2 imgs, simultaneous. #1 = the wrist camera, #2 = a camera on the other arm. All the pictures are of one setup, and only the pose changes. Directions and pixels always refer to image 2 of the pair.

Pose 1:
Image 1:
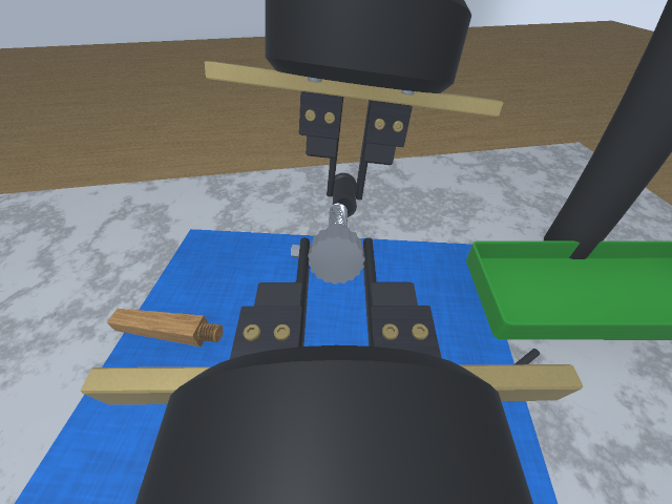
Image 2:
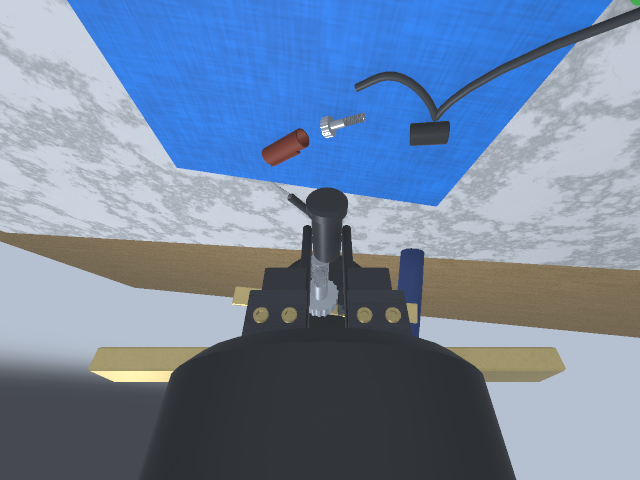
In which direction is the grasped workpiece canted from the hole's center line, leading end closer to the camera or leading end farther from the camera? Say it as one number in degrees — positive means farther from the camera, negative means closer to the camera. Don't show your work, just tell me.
-1
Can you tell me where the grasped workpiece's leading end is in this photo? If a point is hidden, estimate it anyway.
(320, 258)
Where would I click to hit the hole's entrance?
(326, 251)
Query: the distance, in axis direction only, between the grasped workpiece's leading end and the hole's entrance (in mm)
5.2

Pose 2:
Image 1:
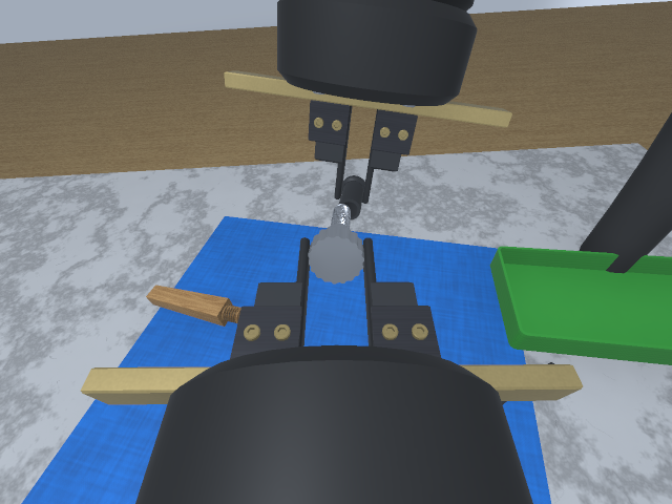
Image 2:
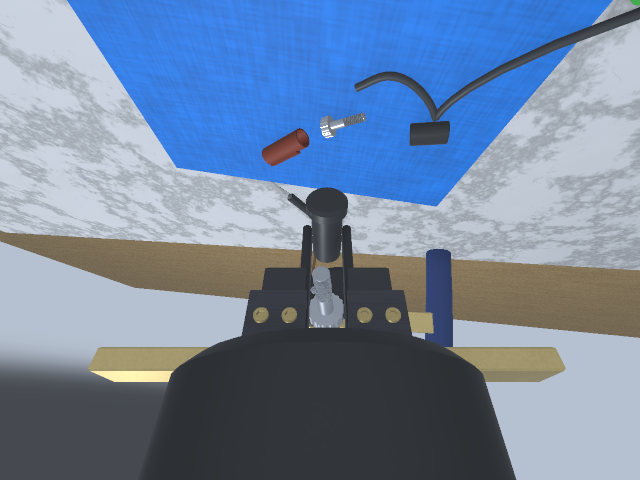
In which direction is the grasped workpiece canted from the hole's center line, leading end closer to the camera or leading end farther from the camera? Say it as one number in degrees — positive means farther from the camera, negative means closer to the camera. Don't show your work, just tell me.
2
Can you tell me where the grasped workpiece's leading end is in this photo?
(320, 273)
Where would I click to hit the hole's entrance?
(326, 251)
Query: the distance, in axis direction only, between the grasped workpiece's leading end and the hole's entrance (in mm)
10.8

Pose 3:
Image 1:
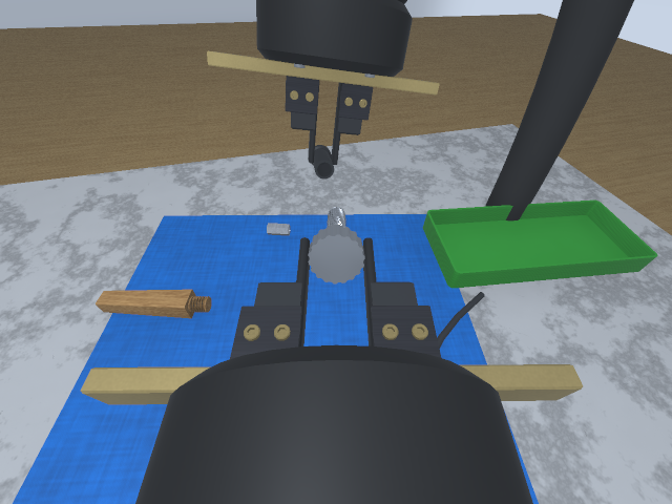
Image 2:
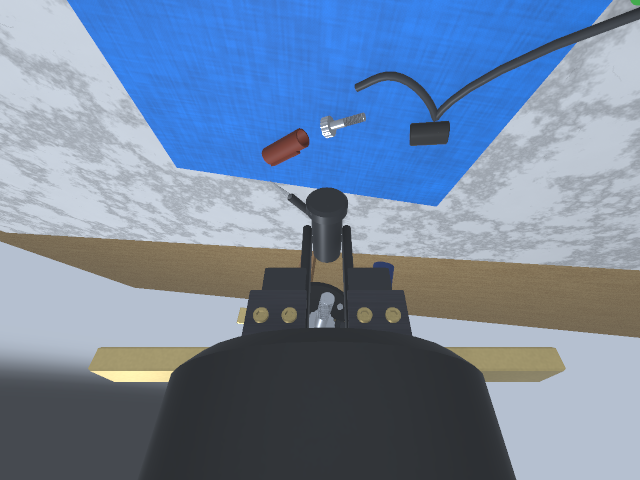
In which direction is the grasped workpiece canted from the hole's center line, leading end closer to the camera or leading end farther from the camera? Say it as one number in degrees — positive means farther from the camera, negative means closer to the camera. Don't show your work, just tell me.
3
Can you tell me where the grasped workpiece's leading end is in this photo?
(327, 298)
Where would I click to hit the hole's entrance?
(326, 251)
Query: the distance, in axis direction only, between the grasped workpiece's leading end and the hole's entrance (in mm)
50.1

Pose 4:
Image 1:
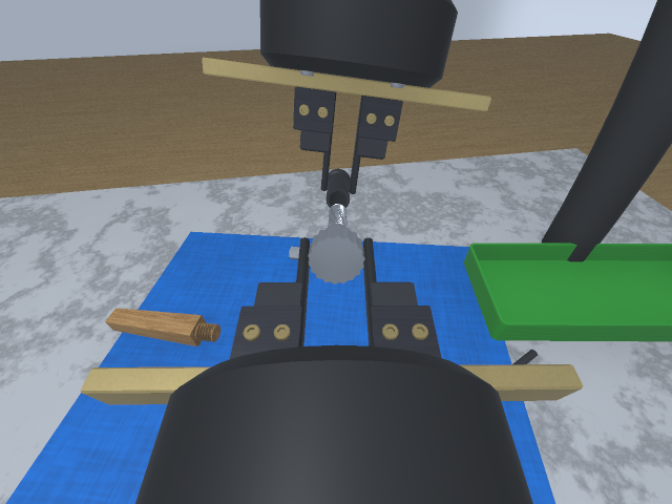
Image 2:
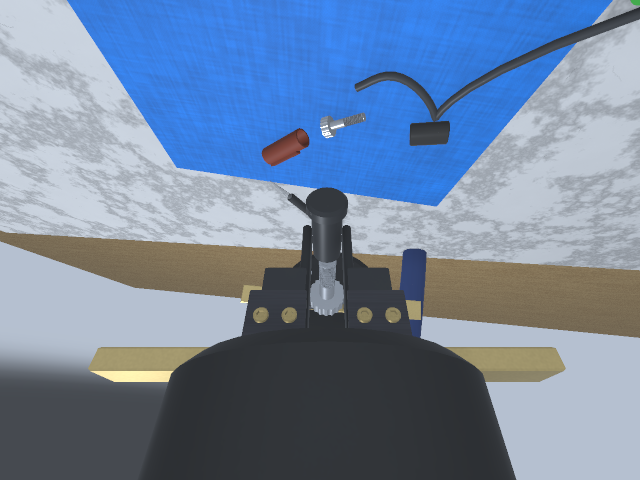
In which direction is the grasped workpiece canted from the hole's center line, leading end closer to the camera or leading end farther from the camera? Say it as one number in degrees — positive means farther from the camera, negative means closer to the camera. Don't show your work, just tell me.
-2
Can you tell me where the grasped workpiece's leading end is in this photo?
(327, 260)
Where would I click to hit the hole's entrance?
(326, 251)
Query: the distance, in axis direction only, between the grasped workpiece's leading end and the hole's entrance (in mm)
9.6
